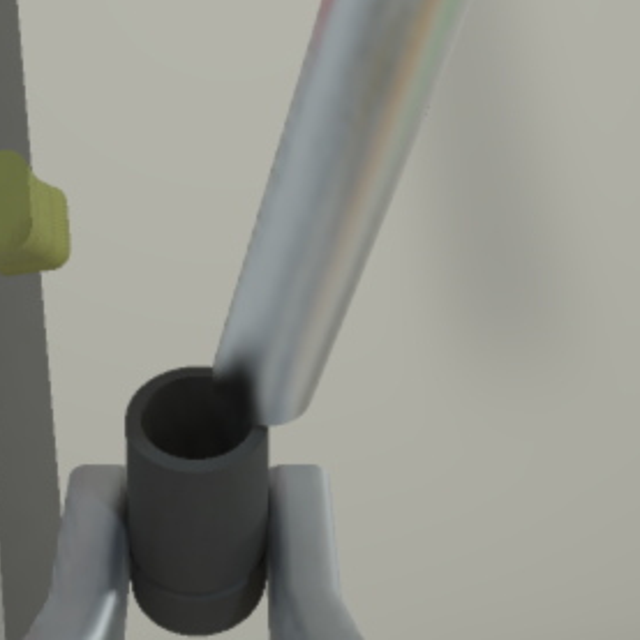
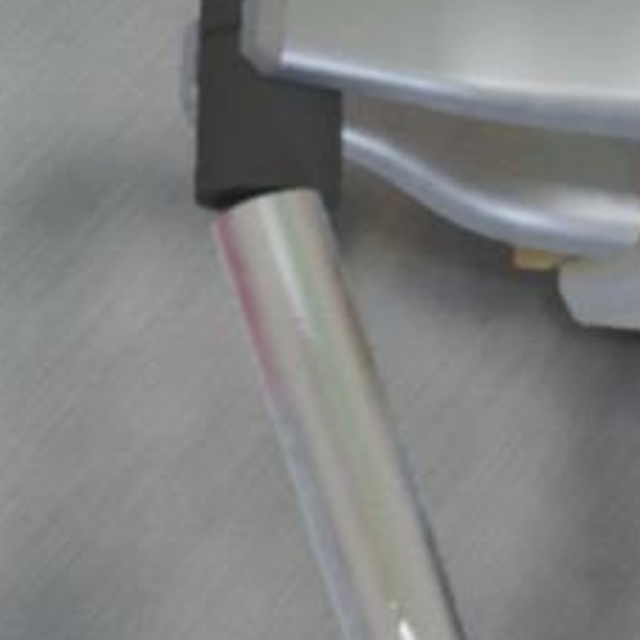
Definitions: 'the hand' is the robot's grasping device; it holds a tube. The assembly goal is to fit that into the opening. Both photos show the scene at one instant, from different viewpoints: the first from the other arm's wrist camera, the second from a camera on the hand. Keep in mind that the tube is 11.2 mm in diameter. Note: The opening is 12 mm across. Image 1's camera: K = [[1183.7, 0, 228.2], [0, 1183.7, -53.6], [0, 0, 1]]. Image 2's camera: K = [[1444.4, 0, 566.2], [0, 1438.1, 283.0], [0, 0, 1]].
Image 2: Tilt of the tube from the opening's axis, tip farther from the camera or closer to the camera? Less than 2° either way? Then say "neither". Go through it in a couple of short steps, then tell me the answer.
If it were straight, the tube would be seen about 78° from end-on
It's seen about 74° from end-on
Its rear end leans 78 - 74 = 4° closer to the camera, so its tip points farther from the camera
=> Farther
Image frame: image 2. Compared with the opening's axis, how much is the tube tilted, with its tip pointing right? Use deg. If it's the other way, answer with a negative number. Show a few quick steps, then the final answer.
Tip at (266, 212)
30 mm back along its center line: (360, 494)
If it were straight, that would be at (260, 512)
The difference has a component of 98.9 px right
At about 10.45 px/mm, that's 98.9 / 10.45 = 9.5 mm
Its rear end leans asin(9.5 / 30) = 18° that way, so its tip points left
=> -18
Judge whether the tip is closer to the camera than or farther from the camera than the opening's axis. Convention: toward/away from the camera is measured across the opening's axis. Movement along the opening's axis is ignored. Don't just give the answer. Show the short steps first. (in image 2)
Image 2: tip at (266, 212), opening at (268, 202)
Image 1: tip at (263, 377), opening at (197, 416)
Let g be the gap along the axis, d the offset away from image 2's camera, and s the offset to the right in image 2
s ≈ -0.2 mm
In image 2 it looks 0.9 mm out along the axis: 0.98 g + 0.22 d = 0.9
In image 1 it looks 7.1 mm across the axis (right is positive): -0.95 d + 0.32 s = 7.1
Solving: g = 2.6 mm, d = -7.5 mm
=> Closer
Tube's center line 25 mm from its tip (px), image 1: (315, 227)
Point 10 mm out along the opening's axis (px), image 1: (196, 339)
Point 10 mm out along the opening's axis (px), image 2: (266, 295)
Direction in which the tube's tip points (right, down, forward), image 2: [-0.34, -0.93, 0.16]
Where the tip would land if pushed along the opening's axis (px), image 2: (266, 186)
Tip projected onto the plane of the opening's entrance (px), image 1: (263, 396)
